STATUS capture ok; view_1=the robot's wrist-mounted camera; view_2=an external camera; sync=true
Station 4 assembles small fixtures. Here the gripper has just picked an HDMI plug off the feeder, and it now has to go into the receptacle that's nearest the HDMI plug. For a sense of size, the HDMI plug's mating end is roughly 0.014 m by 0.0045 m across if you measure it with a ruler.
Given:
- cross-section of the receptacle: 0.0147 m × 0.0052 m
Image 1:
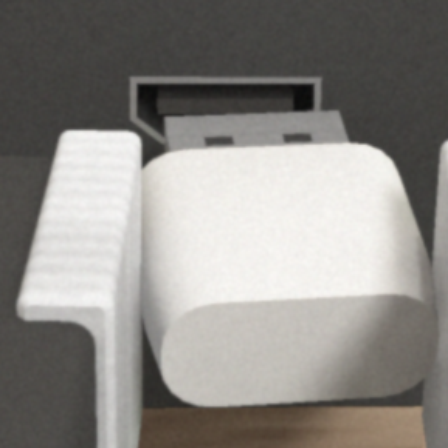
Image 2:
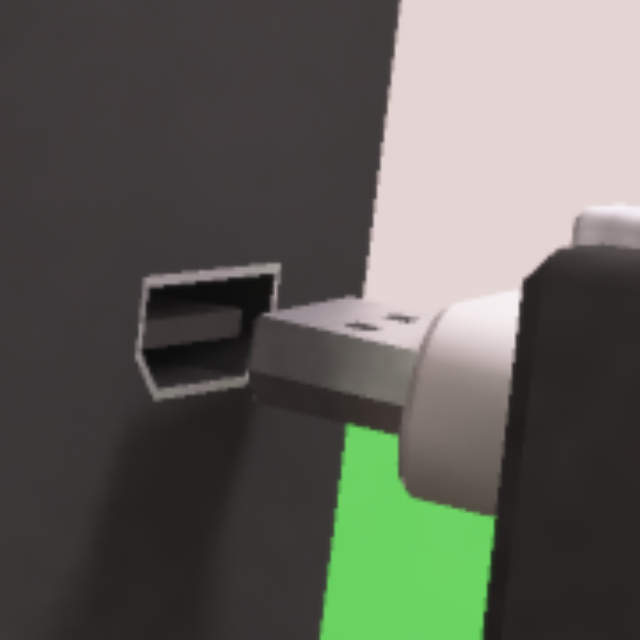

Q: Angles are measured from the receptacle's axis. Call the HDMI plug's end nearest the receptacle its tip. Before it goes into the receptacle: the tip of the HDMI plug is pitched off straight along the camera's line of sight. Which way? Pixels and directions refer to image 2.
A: Toward the lens

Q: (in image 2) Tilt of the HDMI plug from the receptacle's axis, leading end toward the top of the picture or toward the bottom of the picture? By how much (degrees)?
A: Up, 3.0°

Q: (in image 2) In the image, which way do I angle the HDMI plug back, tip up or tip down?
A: Tip down

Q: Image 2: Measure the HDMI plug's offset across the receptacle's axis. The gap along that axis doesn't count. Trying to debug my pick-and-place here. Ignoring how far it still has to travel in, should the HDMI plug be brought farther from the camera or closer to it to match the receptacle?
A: Closer

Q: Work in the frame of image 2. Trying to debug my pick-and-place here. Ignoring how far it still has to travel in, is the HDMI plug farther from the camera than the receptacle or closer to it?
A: Farther
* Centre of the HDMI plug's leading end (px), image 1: [251, 136]
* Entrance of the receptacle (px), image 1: [225, 110]
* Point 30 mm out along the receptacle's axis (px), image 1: [230, 305]
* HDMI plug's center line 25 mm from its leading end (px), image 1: [294, 320]
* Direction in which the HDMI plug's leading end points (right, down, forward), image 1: [-0.14, -0.49, 0.86]
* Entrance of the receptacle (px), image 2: [206, 331]
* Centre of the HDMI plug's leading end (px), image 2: [293, 349]
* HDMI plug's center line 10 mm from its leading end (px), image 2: [482, 392]
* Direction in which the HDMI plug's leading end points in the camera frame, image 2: [-0.91, -0.26, 0.32]
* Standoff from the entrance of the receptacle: 3.9 mm
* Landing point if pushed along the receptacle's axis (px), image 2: [223, 337]
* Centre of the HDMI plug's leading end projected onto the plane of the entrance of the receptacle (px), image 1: [250, 115]

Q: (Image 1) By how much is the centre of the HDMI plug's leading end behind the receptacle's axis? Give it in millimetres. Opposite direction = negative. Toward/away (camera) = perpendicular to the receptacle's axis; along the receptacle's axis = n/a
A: +0.5
